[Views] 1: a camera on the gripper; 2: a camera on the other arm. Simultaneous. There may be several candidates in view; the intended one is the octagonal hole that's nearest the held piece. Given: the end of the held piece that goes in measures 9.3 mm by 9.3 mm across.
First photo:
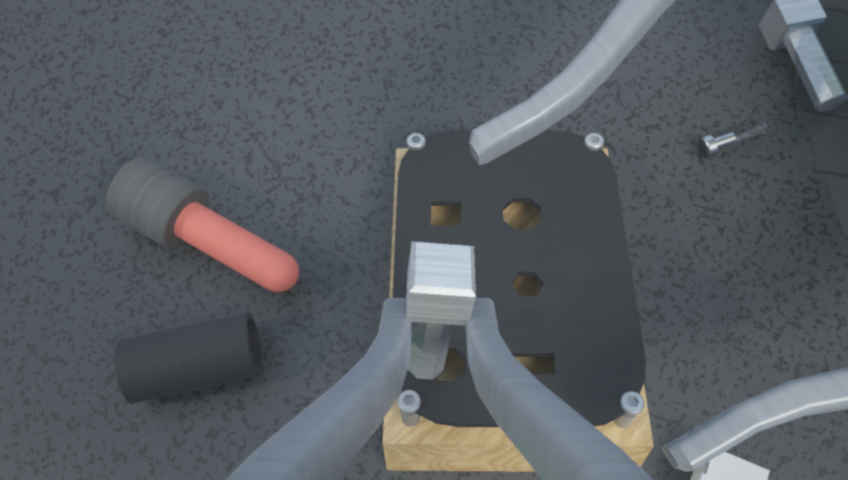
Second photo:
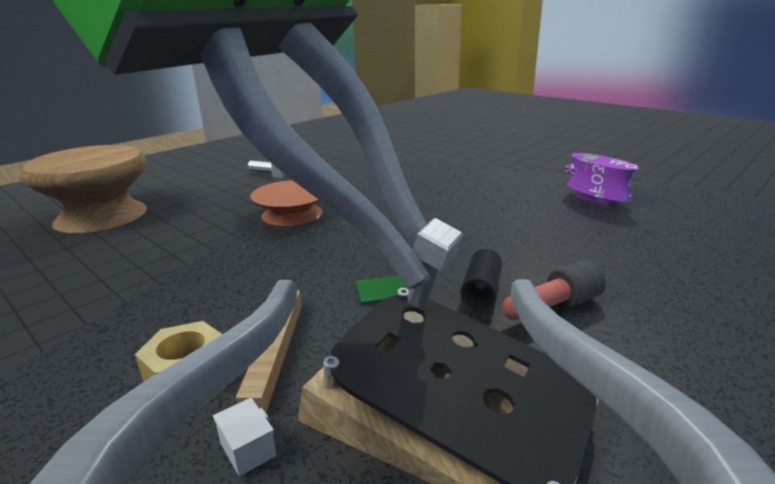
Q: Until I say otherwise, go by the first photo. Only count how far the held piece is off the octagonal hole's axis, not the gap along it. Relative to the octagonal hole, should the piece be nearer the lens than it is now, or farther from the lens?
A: Farther
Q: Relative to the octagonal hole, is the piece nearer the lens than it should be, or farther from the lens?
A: Nearer
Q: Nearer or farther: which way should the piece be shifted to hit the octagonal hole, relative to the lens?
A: Farther
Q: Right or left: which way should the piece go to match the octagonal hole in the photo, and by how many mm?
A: Right, 5.6 mm
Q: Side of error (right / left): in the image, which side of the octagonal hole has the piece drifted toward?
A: Left
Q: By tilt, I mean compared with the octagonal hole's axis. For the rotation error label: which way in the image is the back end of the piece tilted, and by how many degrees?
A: Right, 7°
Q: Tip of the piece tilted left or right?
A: Left
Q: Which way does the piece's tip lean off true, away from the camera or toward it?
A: Toward
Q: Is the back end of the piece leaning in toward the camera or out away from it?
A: away
